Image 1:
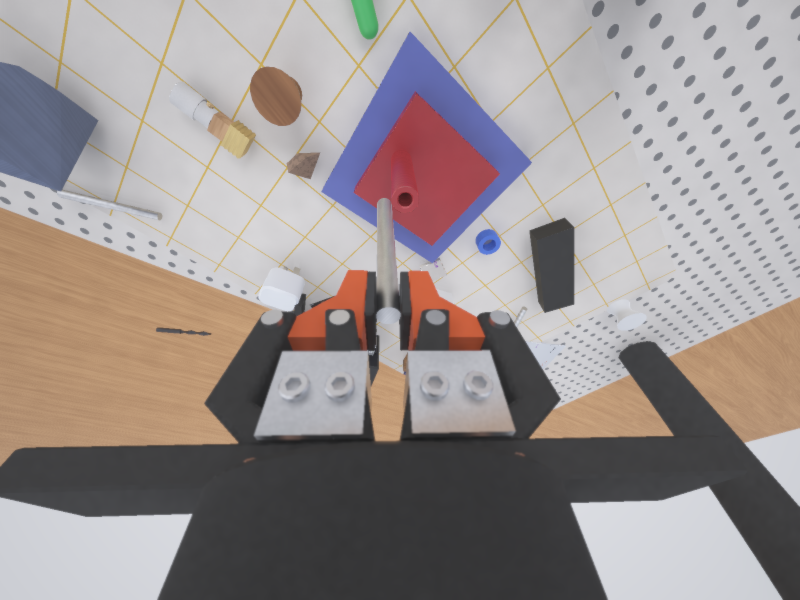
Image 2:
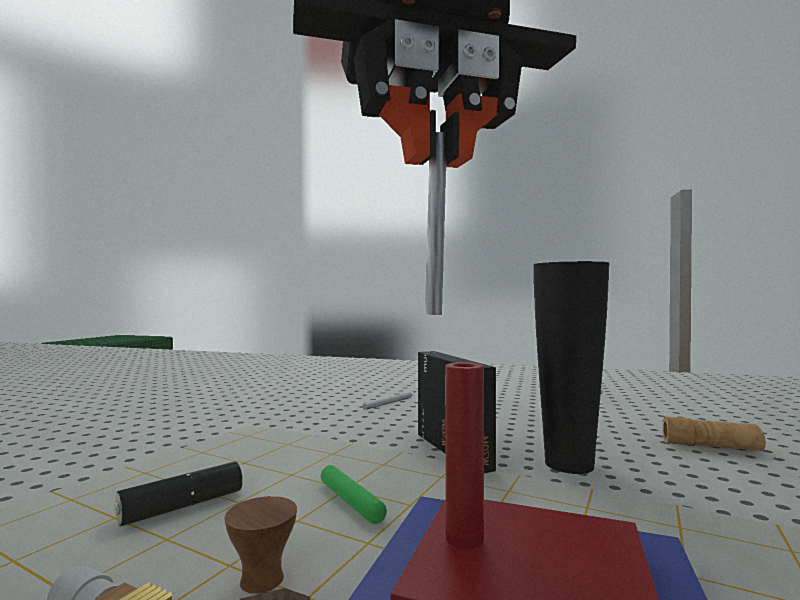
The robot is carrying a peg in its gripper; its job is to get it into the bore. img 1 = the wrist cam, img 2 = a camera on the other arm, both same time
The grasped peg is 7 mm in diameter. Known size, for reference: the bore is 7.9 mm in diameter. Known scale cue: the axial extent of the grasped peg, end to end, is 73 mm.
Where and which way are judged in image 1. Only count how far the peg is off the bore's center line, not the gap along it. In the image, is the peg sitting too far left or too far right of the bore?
Left
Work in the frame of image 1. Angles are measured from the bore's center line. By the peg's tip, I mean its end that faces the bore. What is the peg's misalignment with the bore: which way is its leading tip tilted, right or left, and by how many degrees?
Left, 1.6 degrees
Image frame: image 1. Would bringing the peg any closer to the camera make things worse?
Yes
